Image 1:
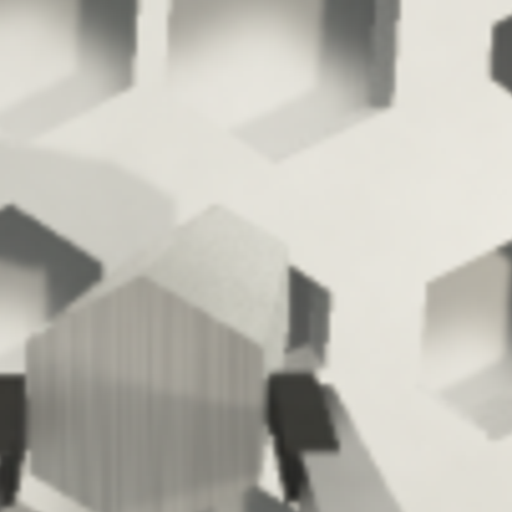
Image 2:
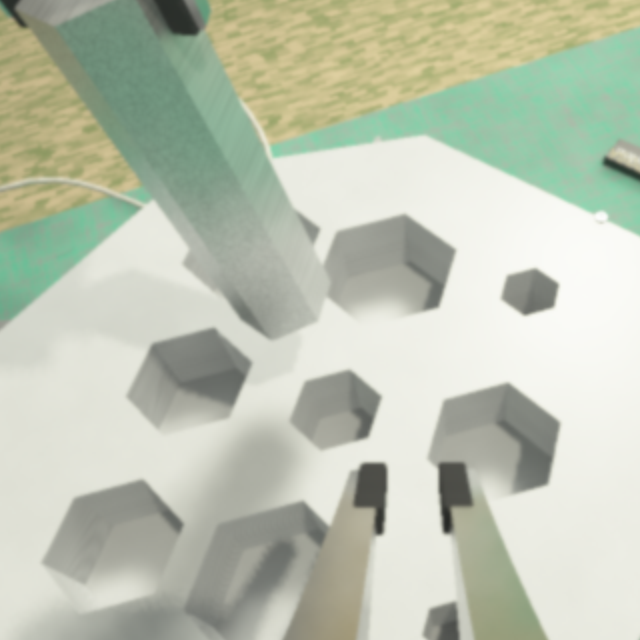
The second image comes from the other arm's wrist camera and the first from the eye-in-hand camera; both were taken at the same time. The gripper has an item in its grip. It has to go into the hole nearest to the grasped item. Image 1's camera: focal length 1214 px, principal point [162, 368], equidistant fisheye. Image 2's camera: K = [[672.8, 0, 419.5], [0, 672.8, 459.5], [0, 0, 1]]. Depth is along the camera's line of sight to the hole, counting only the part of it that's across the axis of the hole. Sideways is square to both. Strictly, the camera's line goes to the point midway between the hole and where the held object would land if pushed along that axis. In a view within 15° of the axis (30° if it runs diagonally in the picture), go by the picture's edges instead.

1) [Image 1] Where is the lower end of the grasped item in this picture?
[218, 285]
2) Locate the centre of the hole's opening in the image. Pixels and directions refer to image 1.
[263, 326]
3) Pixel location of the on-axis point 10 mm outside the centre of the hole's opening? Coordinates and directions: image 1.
[268, 333]
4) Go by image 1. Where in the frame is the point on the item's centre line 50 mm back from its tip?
[192, 328]
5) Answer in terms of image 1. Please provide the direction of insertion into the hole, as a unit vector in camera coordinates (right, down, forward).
[-0.03, -0.21, 0.98]
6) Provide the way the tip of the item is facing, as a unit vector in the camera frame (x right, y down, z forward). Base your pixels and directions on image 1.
[0.13, -0.21, 0.97]
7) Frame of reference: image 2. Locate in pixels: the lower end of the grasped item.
[285, 301]
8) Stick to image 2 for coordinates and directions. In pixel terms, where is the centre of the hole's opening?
[335, 408]
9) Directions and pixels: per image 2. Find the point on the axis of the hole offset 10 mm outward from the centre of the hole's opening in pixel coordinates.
[331, 395]
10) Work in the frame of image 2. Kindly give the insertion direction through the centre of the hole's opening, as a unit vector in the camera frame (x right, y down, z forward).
[0.07, 0.43, 0.90]
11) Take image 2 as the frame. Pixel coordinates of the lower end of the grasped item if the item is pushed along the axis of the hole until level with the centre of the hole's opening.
[311, 368]
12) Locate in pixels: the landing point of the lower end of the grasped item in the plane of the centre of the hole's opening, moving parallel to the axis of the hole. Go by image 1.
[205, 259]
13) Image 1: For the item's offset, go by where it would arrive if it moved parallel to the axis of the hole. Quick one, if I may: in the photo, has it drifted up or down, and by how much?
Up, 16.9 mm
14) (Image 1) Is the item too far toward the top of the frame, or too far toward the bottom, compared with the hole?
Too far toward the top
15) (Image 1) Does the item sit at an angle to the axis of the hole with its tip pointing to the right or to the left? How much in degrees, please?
Right, 9.2 degrees
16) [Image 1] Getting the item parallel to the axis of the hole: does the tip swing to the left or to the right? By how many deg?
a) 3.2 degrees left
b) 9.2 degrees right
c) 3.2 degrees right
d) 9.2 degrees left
d
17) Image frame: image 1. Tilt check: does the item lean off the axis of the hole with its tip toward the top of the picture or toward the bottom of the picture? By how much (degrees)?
0.0 degrees
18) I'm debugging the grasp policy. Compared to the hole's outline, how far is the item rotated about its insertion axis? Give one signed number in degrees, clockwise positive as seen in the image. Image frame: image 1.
-3.7°
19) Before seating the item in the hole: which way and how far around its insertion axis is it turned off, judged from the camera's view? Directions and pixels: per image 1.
counterclockwise 3.7°
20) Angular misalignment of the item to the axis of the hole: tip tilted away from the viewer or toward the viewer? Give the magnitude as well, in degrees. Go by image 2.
Toward, 4.9 degrees
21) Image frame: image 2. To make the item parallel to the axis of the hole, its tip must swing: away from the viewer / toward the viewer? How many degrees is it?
Away, 4.9 degrees
